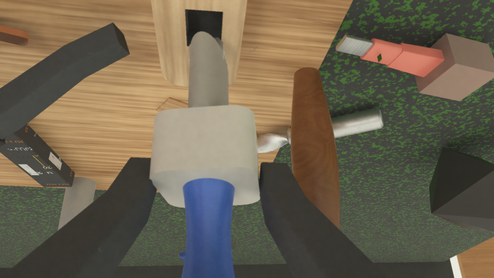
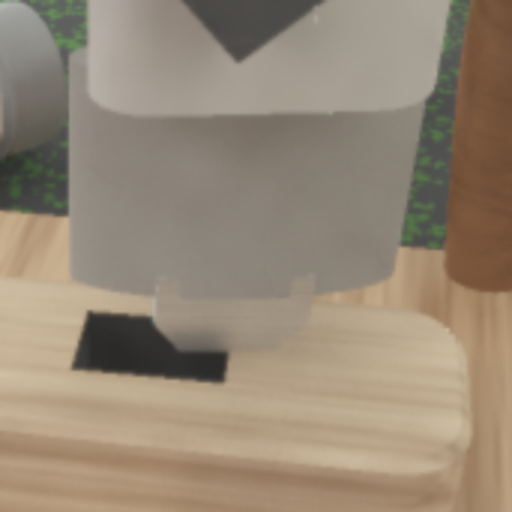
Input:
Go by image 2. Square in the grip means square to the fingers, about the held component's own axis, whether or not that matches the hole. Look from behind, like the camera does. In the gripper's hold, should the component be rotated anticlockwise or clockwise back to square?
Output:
It should be rotated clockwise by 10 degrees.
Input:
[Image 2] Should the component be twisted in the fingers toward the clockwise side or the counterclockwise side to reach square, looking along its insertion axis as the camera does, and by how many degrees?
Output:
the clockwise side, 10 degrees
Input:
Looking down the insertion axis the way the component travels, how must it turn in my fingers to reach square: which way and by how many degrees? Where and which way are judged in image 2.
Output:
Clockwise, 10 degrees
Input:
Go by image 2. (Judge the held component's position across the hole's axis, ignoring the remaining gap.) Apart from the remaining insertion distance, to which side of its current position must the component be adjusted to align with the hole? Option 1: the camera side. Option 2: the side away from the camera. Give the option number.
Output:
1
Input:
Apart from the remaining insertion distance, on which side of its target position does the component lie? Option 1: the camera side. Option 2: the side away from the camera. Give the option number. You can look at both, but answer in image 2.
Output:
2
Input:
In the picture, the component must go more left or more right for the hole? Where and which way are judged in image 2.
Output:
More left
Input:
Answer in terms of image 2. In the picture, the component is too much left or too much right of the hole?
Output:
Too much right
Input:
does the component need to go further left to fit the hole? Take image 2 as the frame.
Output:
yes
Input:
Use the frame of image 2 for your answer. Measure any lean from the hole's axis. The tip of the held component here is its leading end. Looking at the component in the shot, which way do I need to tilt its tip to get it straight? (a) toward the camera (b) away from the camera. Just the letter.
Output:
b
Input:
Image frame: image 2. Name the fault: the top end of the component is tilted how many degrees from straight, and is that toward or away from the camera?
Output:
2 degrees away from the camera
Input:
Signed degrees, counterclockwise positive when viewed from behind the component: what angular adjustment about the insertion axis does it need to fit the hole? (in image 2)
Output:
-10
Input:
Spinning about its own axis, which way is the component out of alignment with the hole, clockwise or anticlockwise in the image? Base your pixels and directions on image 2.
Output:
It's out anticlockwise.
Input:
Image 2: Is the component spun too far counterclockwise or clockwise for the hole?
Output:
Counterclockwise
